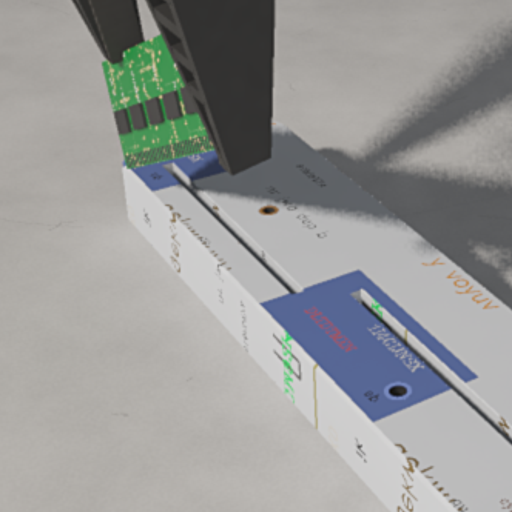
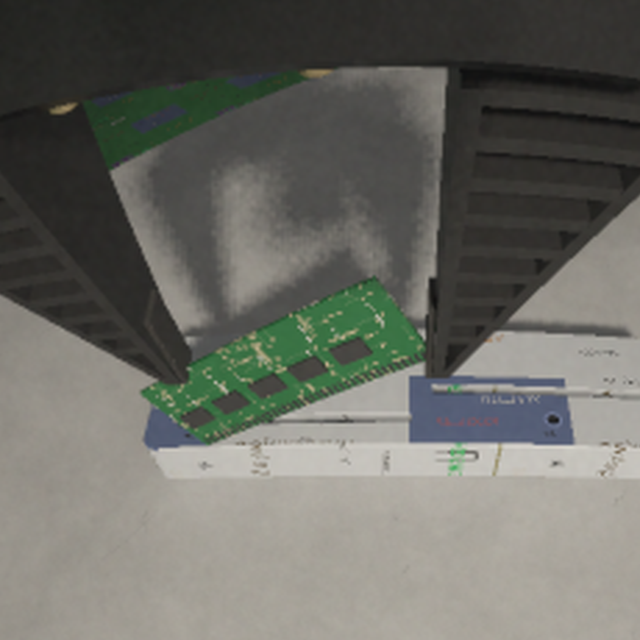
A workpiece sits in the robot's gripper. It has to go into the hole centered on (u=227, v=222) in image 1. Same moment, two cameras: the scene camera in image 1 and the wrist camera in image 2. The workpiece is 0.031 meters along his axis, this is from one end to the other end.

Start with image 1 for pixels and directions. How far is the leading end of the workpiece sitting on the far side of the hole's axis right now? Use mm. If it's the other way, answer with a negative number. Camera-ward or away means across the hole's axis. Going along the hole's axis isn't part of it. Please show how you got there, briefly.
Image 1: bottom at [177, 158], hole at [227, 222]
Image 2: bottom at [309, 403], hole at [290, 418]
Let g be the gap along the axis, d the offset away from image 1's camera, and s the offset to the right in image 1
s ≈ -11.4 mm
In image 1 it looks 17.8 mm out along the axis: 0.86 g + 0.51 d + 0.01 s = 17.8
In image 2 it looks 6.4 mm across the axis (right is positive): -0.78 d + 0.63 s = 6.4
Solving: g = 31.2 mm, d = -17.4 mm
Final answer: -17.4
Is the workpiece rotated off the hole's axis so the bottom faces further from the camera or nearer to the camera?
Nearer
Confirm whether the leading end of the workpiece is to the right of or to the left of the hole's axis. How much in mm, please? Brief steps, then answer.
Bottom at [177, 158], hole at [227, 222]
Gap along the axis ≈ 31.2 mm
Pushed straight in, it lands at [187, 259]
Its miss has a component of 43.1 px to the left
Scale that way ≈ 3.77 px/mm
Offset = 43.1 / 3.77 = 11.4 mm
Final answer: Left, 11.4 mm
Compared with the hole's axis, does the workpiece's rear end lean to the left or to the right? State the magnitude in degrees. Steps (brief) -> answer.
Bottom at [177, 158]
30 mm back along its center line: [150, 44]
If it were straight, that would be at [167, 52]
The difference has a component of 17.2 px to the left
At about 4.17 px/mm, that's 17.2 / 4.17 = 4.1 mm
Its rear end leans asin(4.1 / 30) = 8° that way, so its bottom points to the right
Final answer: Left, 8°
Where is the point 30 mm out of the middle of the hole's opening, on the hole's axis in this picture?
[220, 129]
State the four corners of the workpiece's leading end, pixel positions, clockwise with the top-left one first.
[128, 169], [230, 146], [236, 145], [134, 168]
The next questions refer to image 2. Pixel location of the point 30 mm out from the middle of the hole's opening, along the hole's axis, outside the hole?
[276, 362]
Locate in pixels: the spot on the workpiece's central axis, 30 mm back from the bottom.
[244, 341]
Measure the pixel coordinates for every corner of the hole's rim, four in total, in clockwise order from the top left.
[178, 418], [410, 413], [410, 421], [177, 426]
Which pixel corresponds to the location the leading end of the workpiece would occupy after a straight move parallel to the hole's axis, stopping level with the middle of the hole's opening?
[321, 459]
